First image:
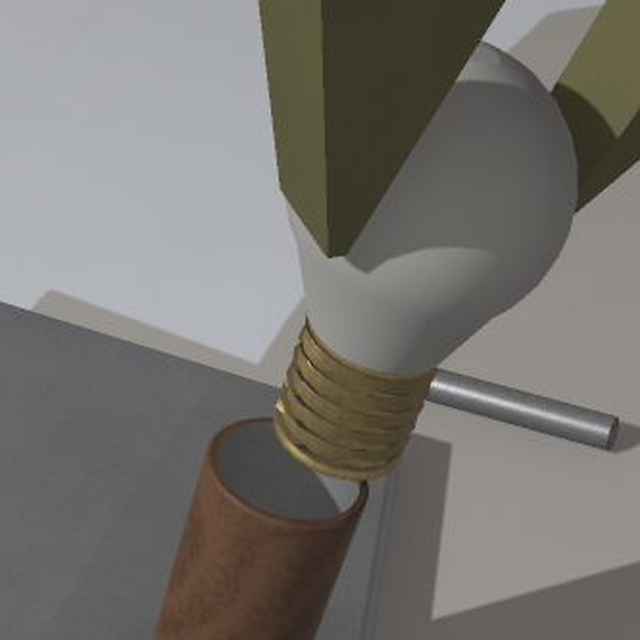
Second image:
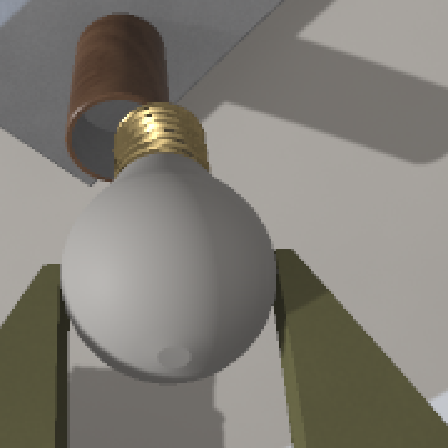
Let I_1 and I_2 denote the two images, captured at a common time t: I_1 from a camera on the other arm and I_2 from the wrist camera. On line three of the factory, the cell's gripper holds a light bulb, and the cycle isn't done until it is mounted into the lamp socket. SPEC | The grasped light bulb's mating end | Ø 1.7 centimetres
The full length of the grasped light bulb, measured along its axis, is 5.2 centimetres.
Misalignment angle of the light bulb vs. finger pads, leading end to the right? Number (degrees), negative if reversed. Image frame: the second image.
0
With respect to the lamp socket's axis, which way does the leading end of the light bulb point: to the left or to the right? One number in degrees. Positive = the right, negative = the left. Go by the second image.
0
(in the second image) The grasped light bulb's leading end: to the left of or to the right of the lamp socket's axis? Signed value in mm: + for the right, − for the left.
8
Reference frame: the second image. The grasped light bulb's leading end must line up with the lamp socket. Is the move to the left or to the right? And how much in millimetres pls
Left, 8 mm
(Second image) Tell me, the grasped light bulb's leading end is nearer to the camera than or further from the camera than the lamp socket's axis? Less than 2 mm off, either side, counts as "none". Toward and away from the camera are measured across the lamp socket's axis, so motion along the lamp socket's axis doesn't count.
none
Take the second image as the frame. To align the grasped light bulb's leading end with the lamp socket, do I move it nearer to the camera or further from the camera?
Further
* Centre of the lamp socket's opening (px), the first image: [289, 469]
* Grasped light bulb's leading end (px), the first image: [336, 438]
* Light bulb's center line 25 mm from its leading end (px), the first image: [398, 272]
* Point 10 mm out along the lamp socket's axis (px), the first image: [310, 405]
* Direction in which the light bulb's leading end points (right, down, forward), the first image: [-0.30, 0.73, 0.62]
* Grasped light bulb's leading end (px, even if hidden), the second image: [159, 138]
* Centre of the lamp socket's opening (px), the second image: [119, 140]
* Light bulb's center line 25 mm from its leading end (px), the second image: [165, 225]
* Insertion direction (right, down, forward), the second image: [-0.05, -0.68, 0.73]
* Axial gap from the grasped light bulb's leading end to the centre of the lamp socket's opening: 2 mm
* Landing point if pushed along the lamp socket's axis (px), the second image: [159, 132]
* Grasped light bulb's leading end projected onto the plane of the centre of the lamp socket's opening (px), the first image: [332, 450]
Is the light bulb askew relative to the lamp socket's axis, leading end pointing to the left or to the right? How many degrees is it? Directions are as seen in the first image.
Left, 1 degree
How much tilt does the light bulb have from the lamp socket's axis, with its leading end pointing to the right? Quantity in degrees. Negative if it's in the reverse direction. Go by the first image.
-1
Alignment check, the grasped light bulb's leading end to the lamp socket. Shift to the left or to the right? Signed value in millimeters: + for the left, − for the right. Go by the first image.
4
